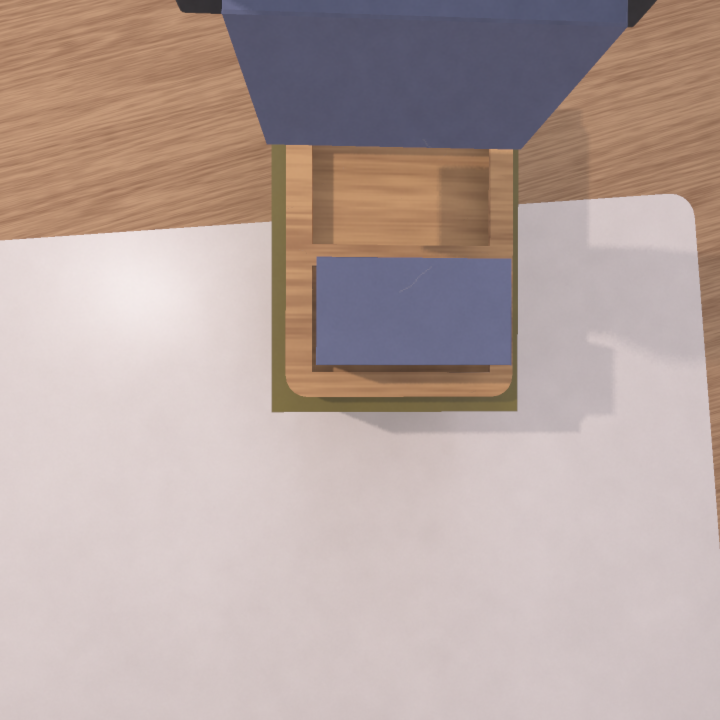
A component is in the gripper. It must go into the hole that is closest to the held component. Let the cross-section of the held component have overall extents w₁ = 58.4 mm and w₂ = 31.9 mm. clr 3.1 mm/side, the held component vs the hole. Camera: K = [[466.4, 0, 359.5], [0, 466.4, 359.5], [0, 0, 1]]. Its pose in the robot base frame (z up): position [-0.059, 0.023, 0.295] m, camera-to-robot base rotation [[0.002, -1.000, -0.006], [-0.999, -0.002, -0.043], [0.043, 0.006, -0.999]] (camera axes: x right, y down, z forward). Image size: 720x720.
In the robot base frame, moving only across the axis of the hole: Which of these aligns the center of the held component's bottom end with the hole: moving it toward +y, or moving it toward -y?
-y

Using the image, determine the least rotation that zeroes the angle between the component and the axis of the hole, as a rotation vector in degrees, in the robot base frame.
[0, 0, 0]

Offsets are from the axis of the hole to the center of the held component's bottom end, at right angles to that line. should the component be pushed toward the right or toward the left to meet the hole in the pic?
toward the right

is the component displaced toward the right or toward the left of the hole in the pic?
toward the left

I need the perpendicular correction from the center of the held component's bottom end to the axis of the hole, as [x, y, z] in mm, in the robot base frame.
[-4.6, -9.6, 0.0]

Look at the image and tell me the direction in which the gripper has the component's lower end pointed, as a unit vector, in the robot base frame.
[0.00, 0.00, -1.00]

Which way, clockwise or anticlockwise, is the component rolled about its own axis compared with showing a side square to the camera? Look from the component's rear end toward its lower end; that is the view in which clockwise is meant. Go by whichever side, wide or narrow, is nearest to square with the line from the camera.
Anticlockwise

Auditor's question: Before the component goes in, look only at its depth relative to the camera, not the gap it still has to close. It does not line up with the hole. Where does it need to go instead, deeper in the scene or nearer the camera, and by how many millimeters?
Nearer the camera, 2 mm

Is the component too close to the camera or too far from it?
Too far

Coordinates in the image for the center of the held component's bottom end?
[395, 78]

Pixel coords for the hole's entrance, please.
[401, 192]

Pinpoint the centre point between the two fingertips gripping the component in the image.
[412, 1]

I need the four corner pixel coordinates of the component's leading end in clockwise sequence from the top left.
[267, 3], [520, 12], [520, 150], [267, 145]

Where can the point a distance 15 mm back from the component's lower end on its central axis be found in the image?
[404, 32]

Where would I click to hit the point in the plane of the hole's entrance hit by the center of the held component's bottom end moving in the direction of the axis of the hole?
[375, 178]

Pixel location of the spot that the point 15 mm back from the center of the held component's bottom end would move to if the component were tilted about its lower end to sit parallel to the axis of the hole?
[404, 32]

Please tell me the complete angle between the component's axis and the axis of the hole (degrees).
0
